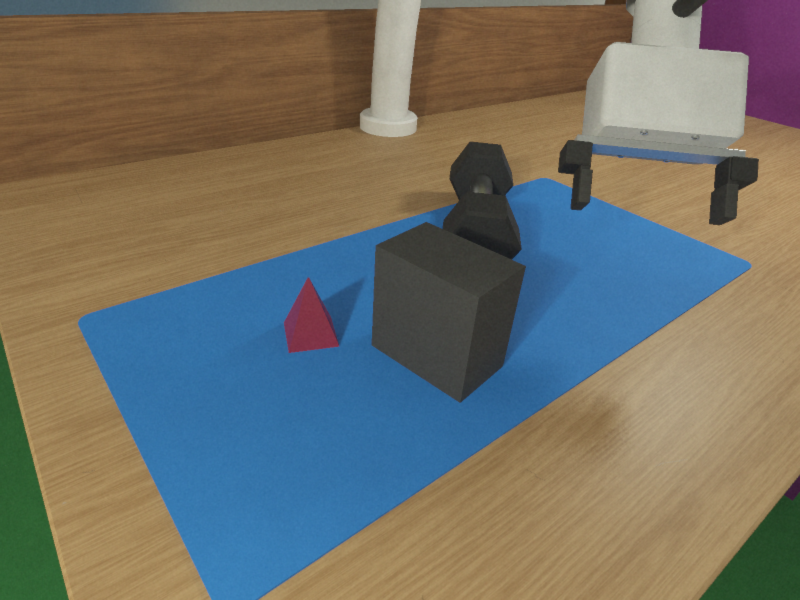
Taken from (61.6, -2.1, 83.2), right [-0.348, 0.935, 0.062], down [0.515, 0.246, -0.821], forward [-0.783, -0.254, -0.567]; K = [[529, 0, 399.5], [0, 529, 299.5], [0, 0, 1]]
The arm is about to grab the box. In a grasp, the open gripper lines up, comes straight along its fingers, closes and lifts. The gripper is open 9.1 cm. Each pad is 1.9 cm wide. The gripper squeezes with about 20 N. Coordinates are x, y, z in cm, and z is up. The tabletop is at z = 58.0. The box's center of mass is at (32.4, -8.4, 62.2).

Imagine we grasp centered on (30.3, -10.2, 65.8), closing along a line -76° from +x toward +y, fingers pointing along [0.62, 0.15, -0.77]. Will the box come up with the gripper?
No
